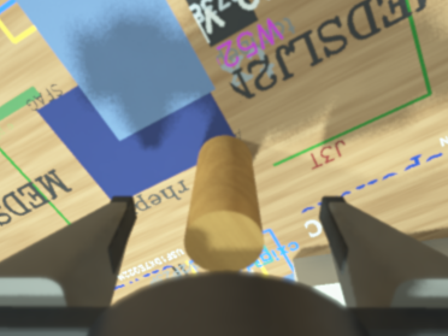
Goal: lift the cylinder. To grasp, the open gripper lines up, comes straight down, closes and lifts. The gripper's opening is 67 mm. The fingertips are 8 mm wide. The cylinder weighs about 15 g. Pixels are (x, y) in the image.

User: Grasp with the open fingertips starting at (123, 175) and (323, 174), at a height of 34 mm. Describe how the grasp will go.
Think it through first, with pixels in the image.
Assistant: Way in: clear.
The fingers overlap it by 21 mm from their tips.
Width at the pads: 21 mm
Once gripped, the pads press on it about 15° from head-on.
Weight: about 15 g
Center of mass: (224, 193), 10 mm horizontally from the middle of where it's gripped
The pads can hold that.
Answer: It's held firmly, and lifts cleanly.
